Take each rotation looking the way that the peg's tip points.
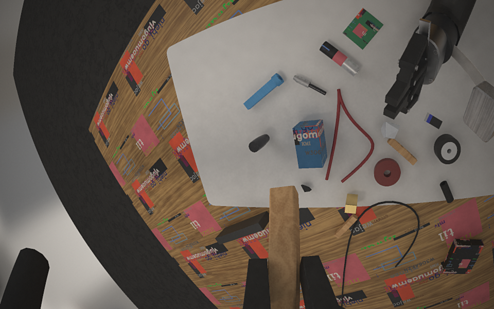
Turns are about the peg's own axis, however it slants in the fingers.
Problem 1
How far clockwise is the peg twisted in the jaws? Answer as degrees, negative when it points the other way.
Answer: -20

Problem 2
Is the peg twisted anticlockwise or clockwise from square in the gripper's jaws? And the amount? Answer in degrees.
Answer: 20° anticlockwise
